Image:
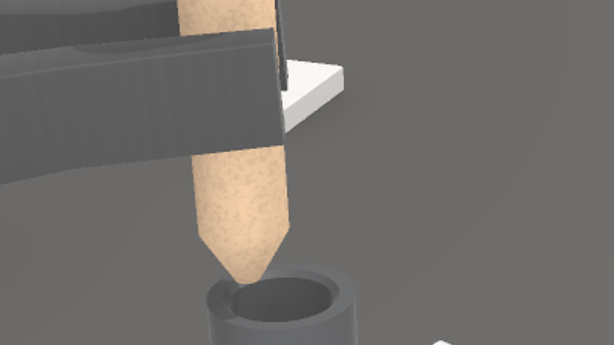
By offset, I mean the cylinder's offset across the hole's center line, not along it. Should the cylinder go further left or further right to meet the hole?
right
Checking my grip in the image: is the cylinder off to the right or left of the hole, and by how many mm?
Left, 4.3 mm
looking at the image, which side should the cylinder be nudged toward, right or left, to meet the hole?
right
